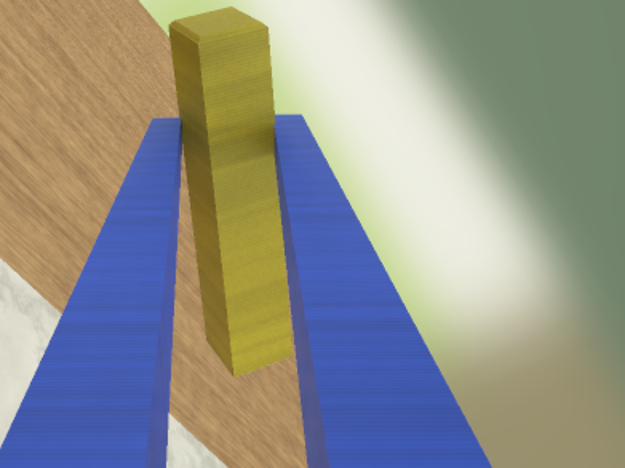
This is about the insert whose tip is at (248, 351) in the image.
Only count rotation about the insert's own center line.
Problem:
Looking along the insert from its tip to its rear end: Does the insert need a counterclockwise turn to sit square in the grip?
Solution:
yes
